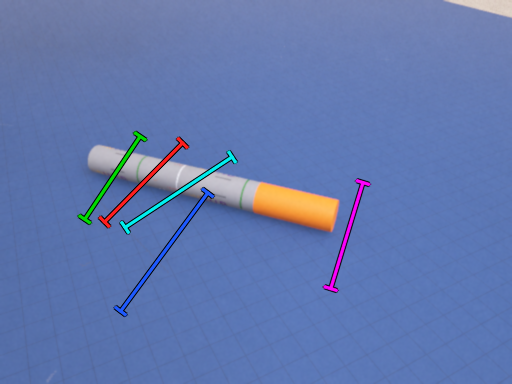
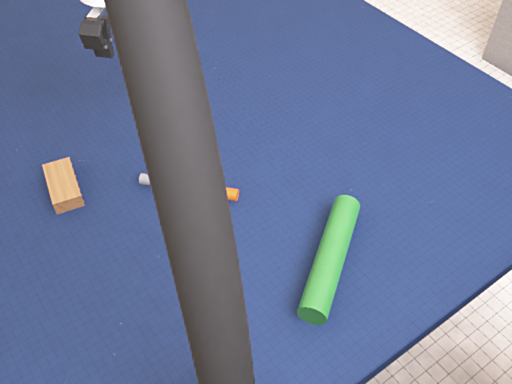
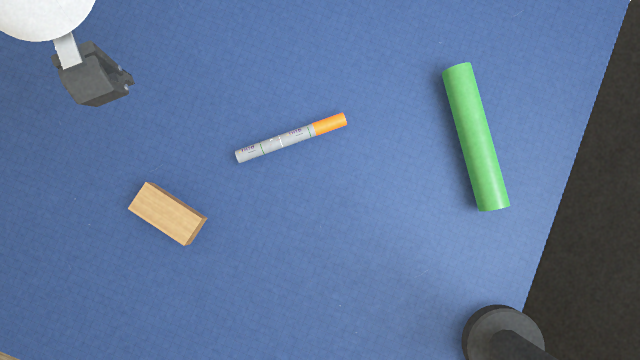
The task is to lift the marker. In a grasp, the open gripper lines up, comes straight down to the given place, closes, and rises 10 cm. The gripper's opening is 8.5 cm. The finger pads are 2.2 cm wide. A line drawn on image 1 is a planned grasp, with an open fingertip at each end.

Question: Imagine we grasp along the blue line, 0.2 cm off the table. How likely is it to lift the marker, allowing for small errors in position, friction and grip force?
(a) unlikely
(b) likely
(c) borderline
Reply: a

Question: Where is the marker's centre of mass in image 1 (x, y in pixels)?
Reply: (206, 185)
